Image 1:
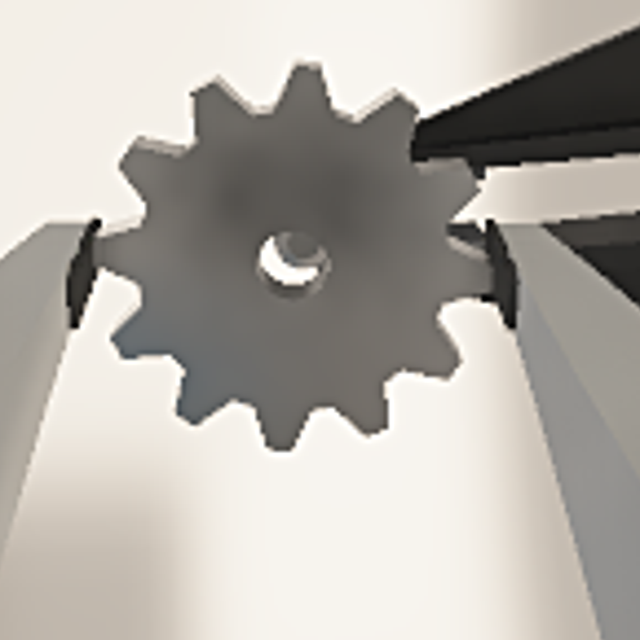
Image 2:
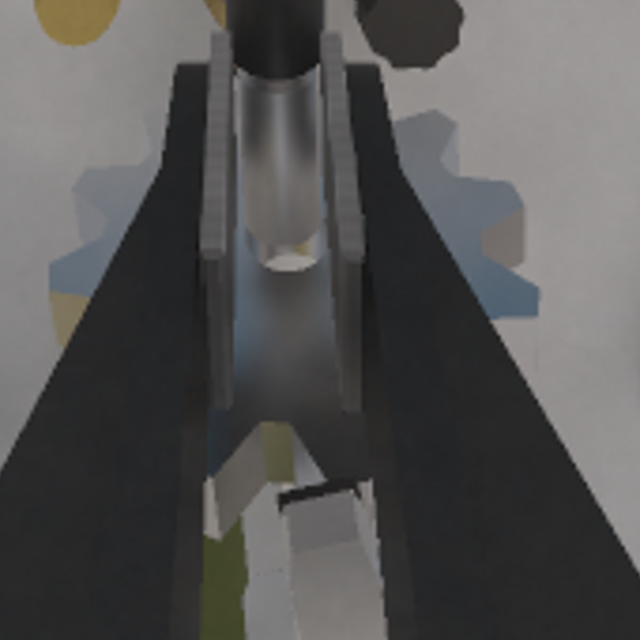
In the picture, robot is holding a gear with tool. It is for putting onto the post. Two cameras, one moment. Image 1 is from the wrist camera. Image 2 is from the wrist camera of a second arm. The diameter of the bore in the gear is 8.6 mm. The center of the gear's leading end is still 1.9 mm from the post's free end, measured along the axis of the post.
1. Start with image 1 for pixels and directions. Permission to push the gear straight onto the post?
No. Swing the gear's tail end 3° right and 3° up in the image, pivoting on its leading end. Shift the gear 0.0015 m right and 0.0006 m up in the image. Then push it straight on.
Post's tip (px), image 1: (303, 243)
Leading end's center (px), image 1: (293, 251)
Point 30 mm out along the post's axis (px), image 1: (321, 298)
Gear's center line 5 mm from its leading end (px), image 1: (293, 260)
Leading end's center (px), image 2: (287, 234)
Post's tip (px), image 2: (283, 230)
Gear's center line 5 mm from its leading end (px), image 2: (290, 272)
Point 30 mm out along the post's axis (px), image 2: (291, 462)
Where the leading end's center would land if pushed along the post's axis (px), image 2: (287, 218)
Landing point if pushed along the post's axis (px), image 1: (292, 248)
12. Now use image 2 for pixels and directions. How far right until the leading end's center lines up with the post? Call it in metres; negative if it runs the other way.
-0.0004
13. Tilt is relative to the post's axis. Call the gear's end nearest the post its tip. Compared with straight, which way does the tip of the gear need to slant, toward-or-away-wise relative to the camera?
Away from the camera
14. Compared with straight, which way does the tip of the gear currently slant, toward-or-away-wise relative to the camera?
Toward the camera
